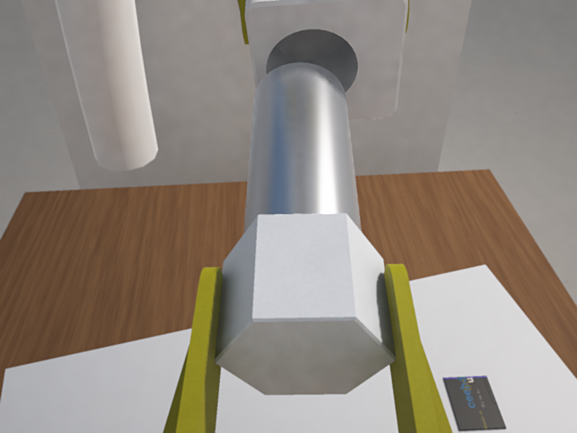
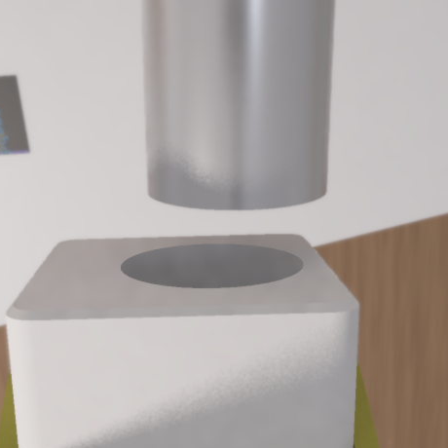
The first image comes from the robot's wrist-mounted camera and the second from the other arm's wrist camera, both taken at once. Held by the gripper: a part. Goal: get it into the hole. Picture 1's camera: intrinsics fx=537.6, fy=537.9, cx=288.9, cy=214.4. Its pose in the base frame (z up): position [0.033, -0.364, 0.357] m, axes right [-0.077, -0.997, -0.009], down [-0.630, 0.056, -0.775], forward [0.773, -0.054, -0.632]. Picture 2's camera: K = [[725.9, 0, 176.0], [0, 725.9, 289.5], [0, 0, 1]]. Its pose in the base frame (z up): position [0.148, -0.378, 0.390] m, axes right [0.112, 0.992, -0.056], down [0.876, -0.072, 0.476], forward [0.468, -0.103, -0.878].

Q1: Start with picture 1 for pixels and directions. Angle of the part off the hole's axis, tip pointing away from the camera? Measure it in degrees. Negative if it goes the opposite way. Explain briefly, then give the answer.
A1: If it were straight, the part would be seen about 40° from end-on
It's seen about 36° from end-on
Its back end leans 40 - 36 = 4° closer to the camera, so its tip points farther from the camera
Final answer: +4
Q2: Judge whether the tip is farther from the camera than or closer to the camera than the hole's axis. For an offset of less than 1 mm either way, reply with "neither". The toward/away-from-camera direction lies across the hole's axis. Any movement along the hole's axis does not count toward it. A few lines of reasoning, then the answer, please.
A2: Picture 1: tip at [299, 102], hole at [311, 69]
Picture 2: tip at [236, 189], hole at [211, 263]
Let g be the gap along the axis, d the offset away from picture 1's camera, and s the offset to the right in picture 1
s ≈ -4.5 mm
In picture 1 it looks 10.1 mm out along the axis: 0.6 g + 0.8 d + 0.02 s = 10.1
In picture 2 it looks 12.4 mm out along the axis: 0.97 g + 0.24 d - 0.01 s = 12.4
Solving: g = 11.8 mm, d = 3.9 mm
Final answer: Farther
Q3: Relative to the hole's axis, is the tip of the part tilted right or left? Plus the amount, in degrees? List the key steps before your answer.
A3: Tip at [299, 102]
50 mm back along its center line: [302, 217]
If it were straight, that would be at [303, 224]
The difference has a component of 0.9 px left
At about 3.75 px/mm, that's 0.9 / 3.75 = 0.2 mm
Its back end leans asin(0.2 / 50) = 0° that way
Final answer: 0°
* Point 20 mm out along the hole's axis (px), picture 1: [314, 109]
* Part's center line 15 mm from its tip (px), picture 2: [236, 98]
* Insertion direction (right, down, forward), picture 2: [0.03, 0.96, 0.27]
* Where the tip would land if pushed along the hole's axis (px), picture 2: [236, 257]
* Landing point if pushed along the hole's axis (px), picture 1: [299, 80]
